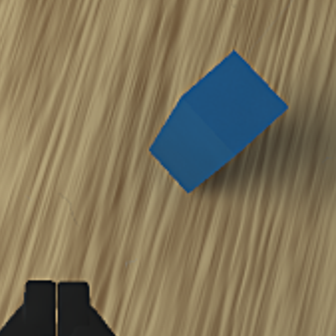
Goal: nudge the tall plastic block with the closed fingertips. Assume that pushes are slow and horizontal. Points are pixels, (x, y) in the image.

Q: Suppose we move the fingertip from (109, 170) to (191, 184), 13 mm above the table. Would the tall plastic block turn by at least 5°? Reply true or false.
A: true
